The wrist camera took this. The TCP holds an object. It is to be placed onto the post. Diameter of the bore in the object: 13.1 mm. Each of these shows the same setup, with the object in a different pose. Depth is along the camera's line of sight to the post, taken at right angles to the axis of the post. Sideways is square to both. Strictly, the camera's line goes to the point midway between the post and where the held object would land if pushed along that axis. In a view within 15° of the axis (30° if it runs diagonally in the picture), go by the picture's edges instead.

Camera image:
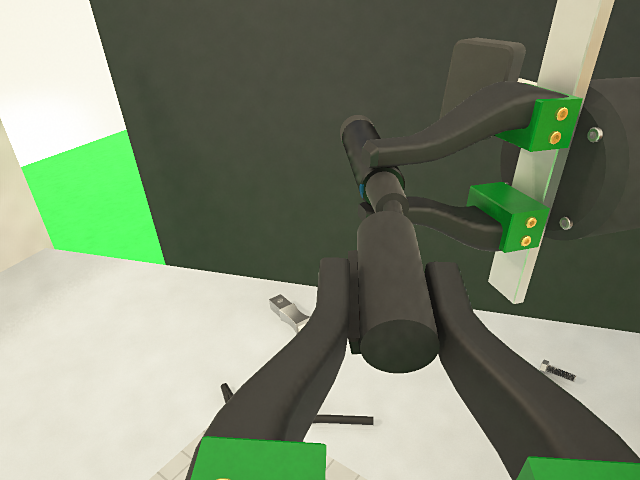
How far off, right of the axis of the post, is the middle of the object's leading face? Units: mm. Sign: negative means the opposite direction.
-4.8

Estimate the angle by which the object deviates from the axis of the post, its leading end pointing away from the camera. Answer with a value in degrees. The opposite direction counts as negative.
-2.1

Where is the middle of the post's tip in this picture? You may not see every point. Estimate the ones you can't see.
(399, 225)

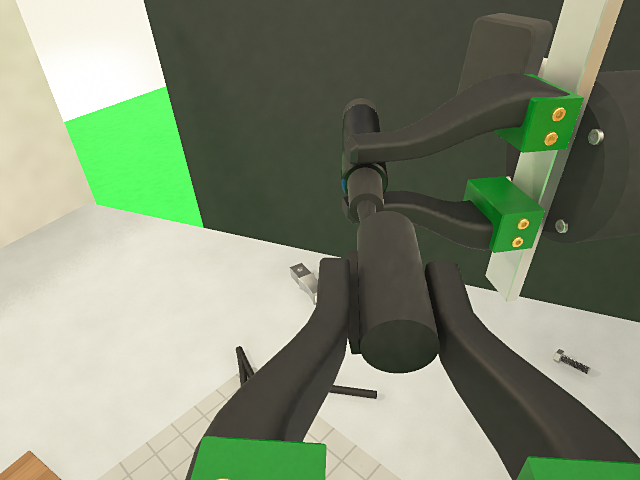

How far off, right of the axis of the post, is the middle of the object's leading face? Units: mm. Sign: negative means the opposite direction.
4.9

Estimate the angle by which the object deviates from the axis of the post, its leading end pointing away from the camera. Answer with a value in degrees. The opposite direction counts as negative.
0.0

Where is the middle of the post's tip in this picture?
(367, 227)

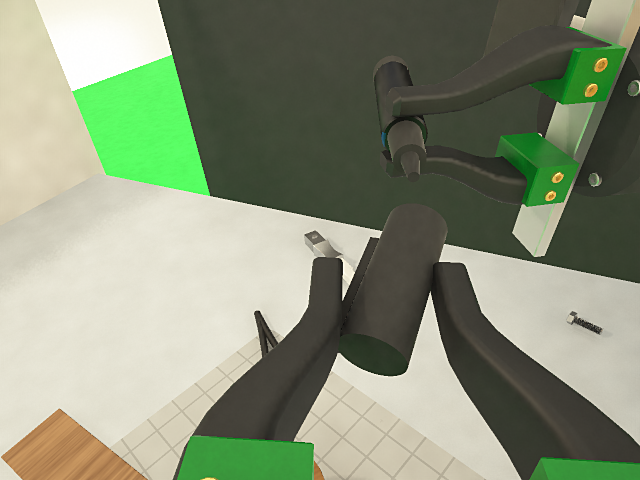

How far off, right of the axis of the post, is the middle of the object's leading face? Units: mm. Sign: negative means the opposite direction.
-1.8

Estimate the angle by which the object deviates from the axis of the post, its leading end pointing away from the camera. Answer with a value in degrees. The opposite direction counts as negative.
-4.8

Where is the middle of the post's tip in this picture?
(413, 177)

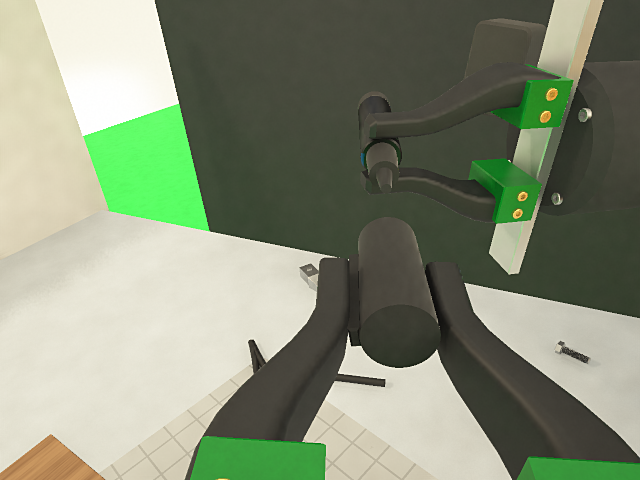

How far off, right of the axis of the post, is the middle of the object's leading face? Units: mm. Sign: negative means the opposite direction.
-2.2

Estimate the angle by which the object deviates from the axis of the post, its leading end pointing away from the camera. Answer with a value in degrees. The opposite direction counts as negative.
5.0

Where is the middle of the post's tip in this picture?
(386, 188)

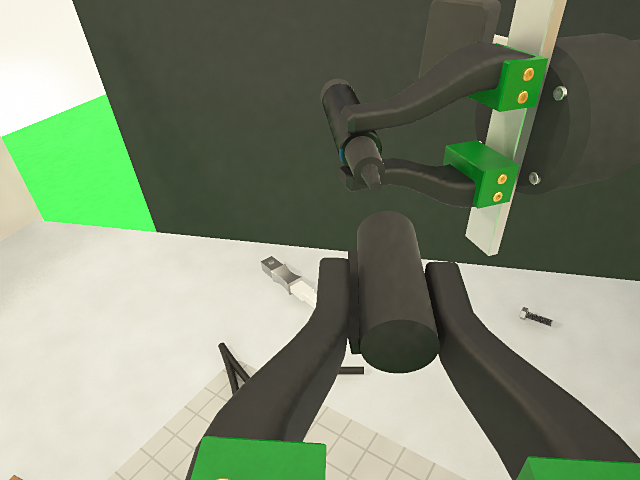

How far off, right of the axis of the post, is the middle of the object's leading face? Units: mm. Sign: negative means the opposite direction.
-2.7

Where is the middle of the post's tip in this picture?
(375, 187)

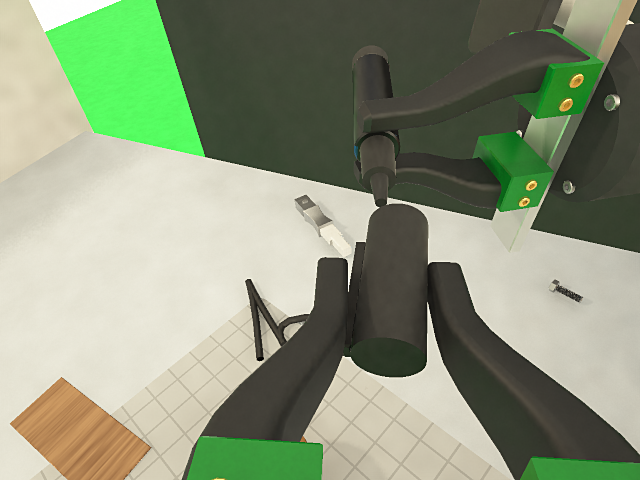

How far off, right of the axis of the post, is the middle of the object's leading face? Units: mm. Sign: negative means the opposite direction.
4.2

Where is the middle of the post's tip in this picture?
(381, 203)

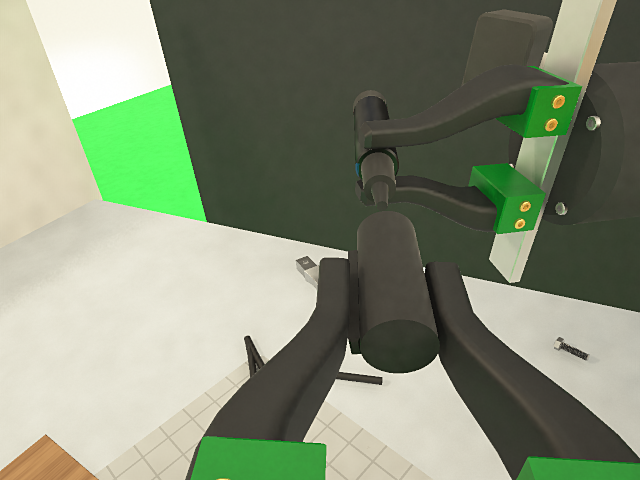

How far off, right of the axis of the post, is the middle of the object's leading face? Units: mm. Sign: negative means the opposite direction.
0.0

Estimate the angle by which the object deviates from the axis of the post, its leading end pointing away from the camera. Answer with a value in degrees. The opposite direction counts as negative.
0.0

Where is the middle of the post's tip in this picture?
(382, 206)

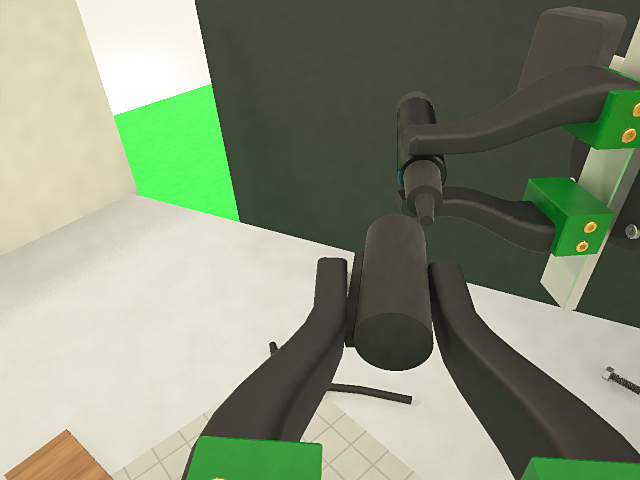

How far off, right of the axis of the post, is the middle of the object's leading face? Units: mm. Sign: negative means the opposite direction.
-8.9

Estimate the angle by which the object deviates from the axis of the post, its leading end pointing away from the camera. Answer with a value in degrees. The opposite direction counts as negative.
2.9

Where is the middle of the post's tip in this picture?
(426, 221)
